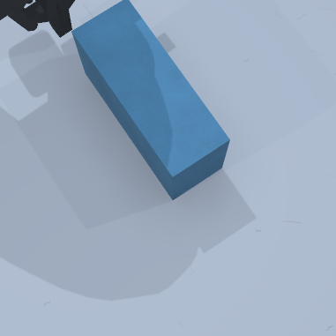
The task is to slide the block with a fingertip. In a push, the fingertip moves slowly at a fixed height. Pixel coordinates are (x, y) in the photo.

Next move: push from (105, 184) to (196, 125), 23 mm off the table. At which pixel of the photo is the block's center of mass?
(150, 103)

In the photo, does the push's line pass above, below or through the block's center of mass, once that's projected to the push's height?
Below it

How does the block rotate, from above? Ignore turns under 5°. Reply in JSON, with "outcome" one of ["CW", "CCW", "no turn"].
{"outcome": "CCW"}
